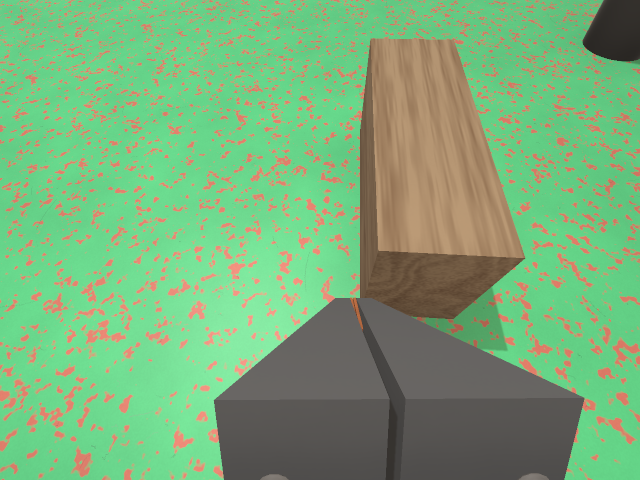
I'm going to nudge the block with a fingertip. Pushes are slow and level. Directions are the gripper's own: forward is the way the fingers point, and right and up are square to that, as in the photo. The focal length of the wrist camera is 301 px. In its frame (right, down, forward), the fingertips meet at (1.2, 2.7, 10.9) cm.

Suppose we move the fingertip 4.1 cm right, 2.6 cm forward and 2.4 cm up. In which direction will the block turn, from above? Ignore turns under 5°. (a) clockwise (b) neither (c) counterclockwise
c

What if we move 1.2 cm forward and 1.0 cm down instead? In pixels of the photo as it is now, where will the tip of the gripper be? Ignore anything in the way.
(349, 322)

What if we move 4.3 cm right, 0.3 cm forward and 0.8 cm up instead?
(470, 290)
